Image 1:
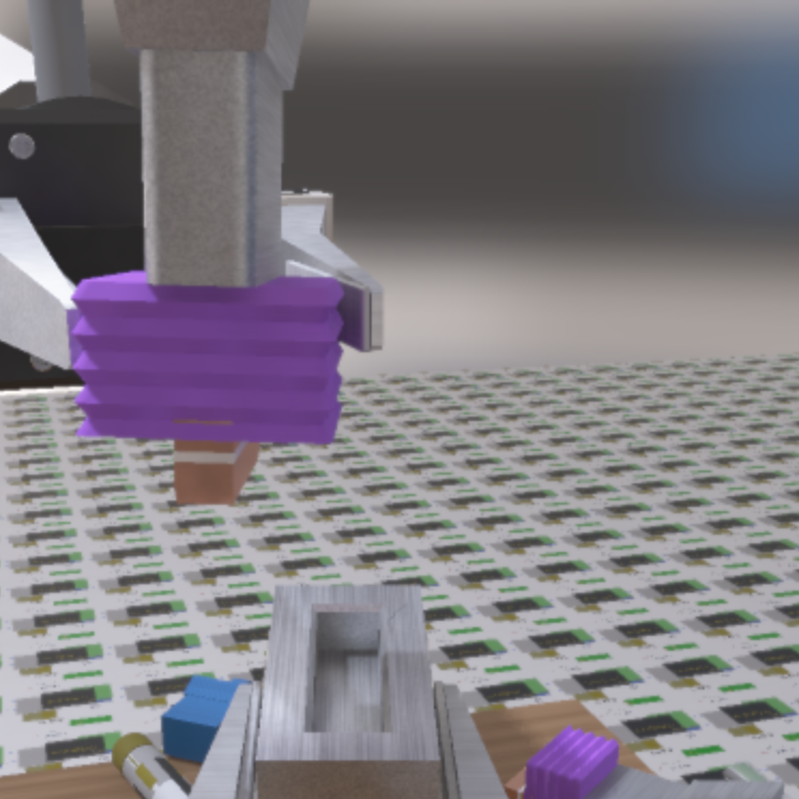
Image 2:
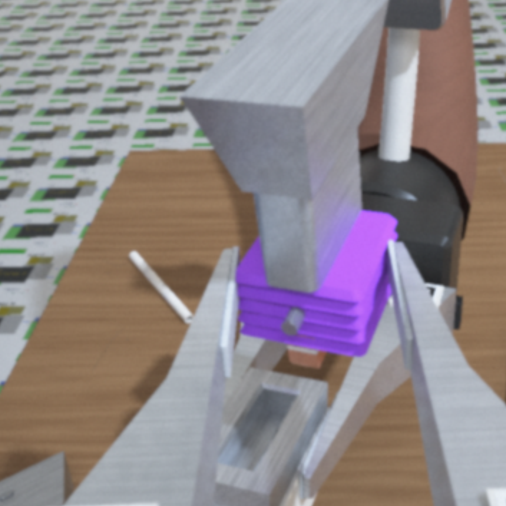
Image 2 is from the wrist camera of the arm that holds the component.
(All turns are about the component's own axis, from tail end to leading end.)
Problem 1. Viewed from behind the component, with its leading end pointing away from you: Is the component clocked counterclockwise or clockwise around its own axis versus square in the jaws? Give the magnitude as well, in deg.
20.8 degrees clockwise
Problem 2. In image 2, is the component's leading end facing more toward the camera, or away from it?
away
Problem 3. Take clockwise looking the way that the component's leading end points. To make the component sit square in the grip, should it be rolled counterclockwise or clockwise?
counterclockwise
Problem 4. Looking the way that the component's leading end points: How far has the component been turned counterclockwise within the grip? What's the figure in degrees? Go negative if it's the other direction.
-20.8
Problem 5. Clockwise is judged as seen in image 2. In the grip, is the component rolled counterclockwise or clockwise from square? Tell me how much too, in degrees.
20.8 degrees clockwise
